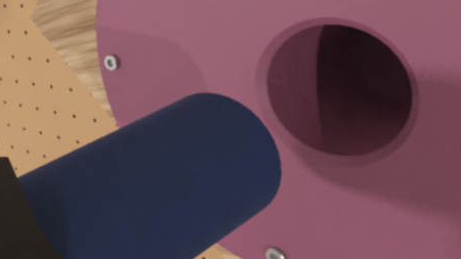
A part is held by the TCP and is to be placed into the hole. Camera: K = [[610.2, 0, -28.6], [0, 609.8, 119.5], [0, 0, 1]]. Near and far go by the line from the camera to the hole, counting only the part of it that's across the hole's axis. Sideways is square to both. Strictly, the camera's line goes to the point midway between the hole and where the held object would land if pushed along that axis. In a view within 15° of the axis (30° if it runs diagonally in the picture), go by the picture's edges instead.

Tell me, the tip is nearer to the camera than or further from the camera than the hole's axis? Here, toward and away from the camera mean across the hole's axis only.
further
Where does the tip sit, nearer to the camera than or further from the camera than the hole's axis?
further
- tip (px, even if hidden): (221, 152)
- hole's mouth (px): (328, 94)
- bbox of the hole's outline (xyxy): [262, 27, 407, 158]
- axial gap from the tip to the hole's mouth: 25.5 mm
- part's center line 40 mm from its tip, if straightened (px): (94, 226)
